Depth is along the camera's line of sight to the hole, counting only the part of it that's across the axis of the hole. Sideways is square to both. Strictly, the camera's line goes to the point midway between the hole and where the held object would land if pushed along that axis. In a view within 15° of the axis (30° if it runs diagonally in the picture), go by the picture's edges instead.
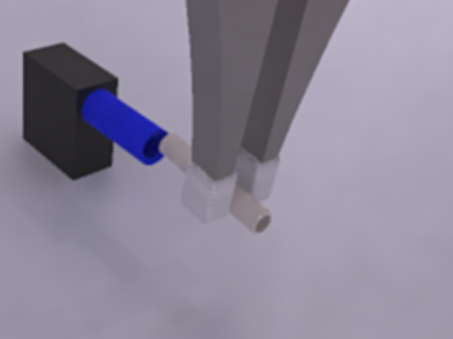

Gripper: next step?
Swing the grasped tube's tail end 5 deg toward the top of the picture, pivoting on its tip. Move the grasped tube 4.2 mm toward the bottom of the picture and 1.8 mm nearer to the camera. Then push it straight in.

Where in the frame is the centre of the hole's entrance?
[155, 147]

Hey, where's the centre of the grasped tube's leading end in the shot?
[169, 143]

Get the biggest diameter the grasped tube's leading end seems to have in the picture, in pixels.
24

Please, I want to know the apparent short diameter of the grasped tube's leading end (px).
14

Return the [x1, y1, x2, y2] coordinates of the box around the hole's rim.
[144, 135, 165, 159]

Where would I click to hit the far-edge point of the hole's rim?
[162, 152]

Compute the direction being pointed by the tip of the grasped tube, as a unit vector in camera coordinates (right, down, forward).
[-0.63, -0.50, 0.60]

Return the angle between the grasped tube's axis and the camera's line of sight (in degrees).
53

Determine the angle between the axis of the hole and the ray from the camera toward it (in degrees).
52

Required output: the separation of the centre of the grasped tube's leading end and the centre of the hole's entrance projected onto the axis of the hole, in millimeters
2.5

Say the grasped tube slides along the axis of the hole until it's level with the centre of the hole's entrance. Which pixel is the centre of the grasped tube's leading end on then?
[164, 140]
